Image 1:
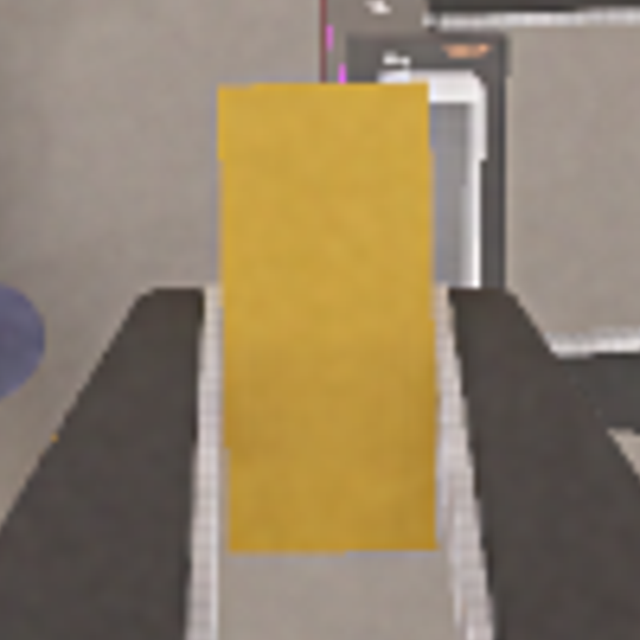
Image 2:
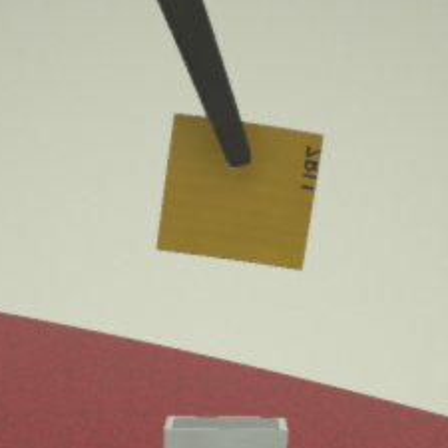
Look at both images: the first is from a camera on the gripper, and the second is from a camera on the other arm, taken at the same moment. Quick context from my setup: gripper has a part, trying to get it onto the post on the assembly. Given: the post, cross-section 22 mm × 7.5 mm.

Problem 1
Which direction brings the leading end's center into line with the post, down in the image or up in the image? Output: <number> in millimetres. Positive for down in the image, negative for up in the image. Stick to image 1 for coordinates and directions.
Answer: 0

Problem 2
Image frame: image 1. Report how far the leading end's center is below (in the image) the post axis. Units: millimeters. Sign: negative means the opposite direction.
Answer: 0

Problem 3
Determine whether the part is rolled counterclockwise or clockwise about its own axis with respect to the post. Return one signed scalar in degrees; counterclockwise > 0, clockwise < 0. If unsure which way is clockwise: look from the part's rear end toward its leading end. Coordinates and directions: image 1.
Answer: 1.0

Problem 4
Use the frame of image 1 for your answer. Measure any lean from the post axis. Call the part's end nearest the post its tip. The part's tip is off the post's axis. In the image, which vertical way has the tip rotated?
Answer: Down

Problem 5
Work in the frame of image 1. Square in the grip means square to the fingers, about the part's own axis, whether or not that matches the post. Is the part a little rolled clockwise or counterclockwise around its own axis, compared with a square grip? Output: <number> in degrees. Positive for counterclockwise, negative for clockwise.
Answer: 1.0

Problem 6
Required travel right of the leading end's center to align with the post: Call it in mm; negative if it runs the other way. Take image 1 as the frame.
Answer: 10
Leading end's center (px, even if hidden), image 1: (319, 292)
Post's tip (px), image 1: (434, 222)
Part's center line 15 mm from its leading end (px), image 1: (324, 307)
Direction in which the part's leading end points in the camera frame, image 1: [0.01, -0.02, 1.00]
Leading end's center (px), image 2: (229, 257)
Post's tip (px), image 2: (226, 423)
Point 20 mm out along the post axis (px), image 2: (227, 314)
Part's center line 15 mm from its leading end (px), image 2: (240, 178)
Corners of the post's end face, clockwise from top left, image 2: (167, 416), (284, 418), (287, 430), (164, 428)
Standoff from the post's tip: 29 mm
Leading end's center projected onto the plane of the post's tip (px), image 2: (227, 408)
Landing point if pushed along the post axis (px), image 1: (312, 221)
